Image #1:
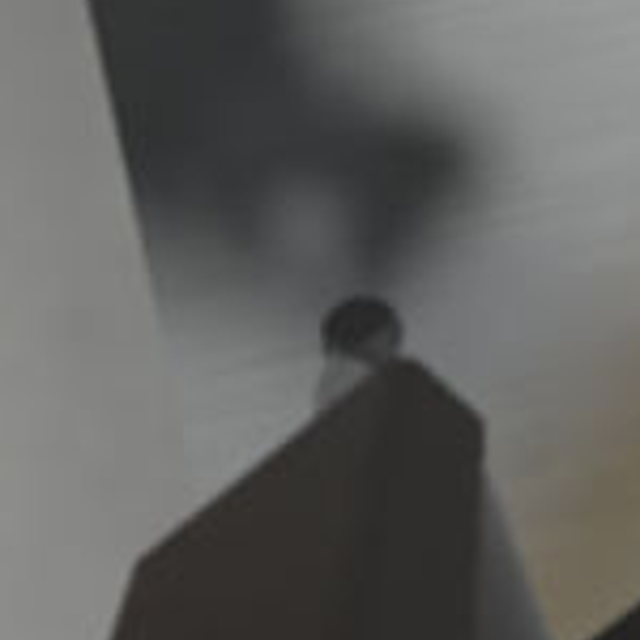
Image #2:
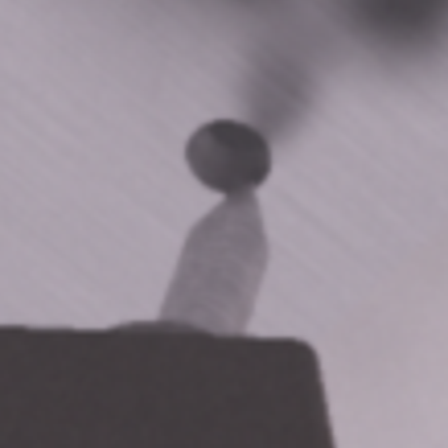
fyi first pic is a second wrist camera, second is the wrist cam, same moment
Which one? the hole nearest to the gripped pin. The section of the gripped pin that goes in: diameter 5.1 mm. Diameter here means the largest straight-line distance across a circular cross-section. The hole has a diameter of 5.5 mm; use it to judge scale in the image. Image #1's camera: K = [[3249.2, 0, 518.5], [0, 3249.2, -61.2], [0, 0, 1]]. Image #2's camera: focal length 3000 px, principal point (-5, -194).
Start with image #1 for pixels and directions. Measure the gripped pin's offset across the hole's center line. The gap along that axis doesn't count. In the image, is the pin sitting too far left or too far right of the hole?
Left

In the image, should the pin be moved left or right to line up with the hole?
Right
